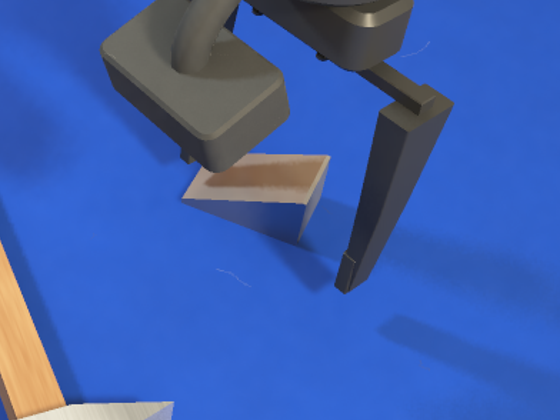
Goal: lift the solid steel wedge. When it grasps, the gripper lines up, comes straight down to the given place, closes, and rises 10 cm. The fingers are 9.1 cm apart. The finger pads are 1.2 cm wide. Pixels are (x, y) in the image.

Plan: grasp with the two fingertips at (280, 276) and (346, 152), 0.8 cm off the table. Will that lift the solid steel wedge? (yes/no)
yes
